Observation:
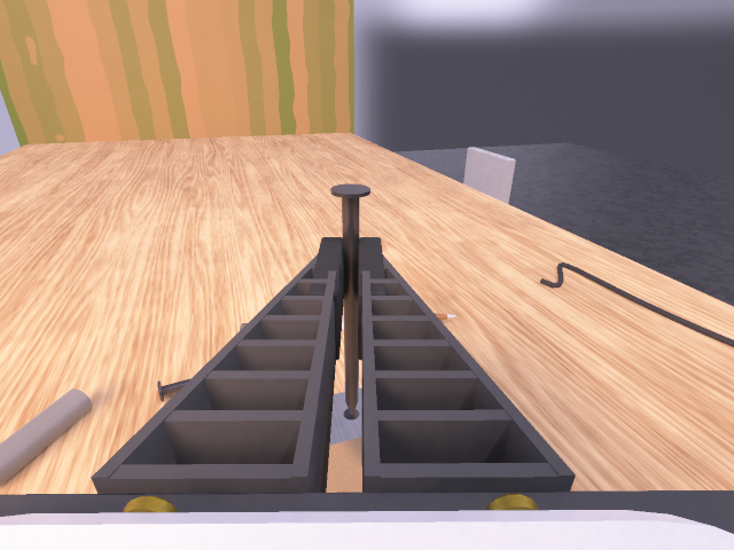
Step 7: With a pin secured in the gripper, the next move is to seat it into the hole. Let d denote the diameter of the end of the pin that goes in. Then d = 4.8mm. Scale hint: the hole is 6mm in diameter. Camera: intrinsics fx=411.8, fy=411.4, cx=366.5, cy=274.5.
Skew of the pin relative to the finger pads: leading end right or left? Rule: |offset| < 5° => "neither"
neither
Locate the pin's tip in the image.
(351, 414)
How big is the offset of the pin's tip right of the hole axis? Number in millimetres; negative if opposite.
0.2
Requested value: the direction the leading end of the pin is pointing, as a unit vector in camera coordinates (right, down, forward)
[-0.01, 0.89, 0.45]
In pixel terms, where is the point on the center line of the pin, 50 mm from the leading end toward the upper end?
(351, 288)
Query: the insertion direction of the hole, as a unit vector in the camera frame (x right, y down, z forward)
[-0.01, 0.89, 0.45]
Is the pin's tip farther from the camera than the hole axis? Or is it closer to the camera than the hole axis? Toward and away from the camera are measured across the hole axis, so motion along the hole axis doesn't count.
Closer
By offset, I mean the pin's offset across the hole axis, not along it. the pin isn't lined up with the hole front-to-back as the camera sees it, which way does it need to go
back, away from the camera
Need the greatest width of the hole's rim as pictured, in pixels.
16 px
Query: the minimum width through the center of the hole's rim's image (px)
12 px
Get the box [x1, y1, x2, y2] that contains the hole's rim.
[343, 408, 359, 419]
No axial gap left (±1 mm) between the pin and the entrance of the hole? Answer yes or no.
No
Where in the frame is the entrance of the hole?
(351, 413)
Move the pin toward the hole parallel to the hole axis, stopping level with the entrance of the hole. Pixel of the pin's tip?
(352, 433)
